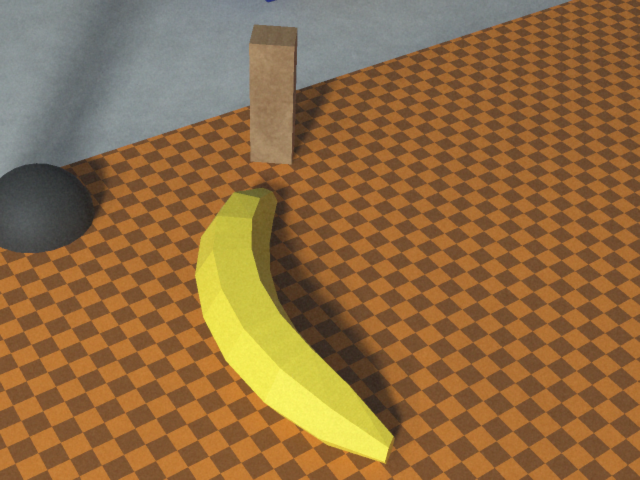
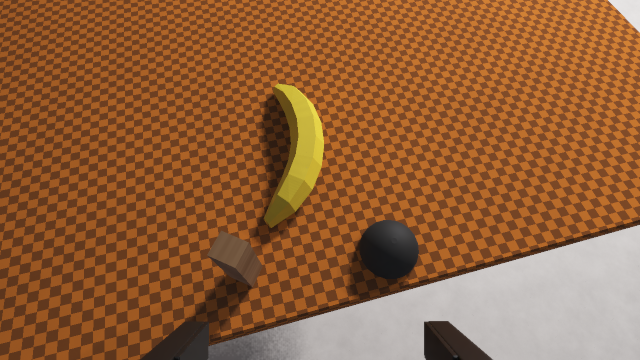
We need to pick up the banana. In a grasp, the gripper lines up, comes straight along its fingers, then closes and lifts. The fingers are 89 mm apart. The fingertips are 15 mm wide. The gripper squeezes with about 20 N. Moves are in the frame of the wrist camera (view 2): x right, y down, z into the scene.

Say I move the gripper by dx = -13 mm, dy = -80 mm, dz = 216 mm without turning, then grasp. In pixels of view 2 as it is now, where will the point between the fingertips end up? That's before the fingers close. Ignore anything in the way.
[306, 166]

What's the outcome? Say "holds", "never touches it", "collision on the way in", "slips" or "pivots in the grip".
holds
